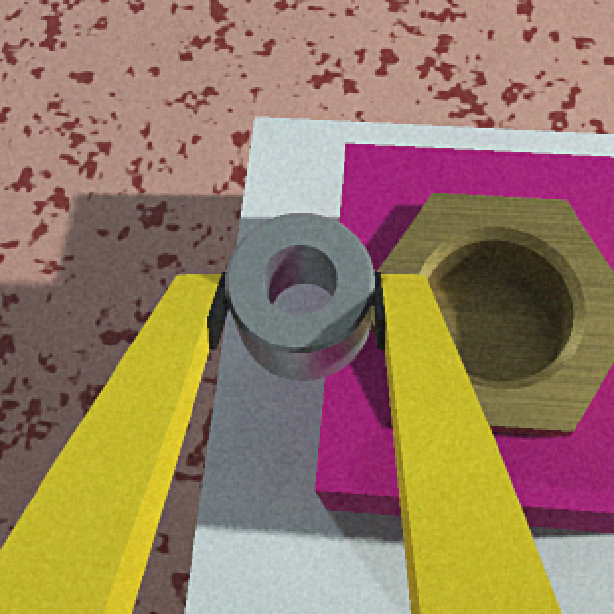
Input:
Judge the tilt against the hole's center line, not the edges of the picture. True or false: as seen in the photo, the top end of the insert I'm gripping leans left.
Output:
False
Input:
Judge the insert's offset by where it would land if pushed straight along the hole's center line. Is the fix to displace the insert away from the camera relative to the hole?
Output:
Yes
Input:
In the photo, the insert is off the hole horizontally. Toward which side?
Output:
The left side
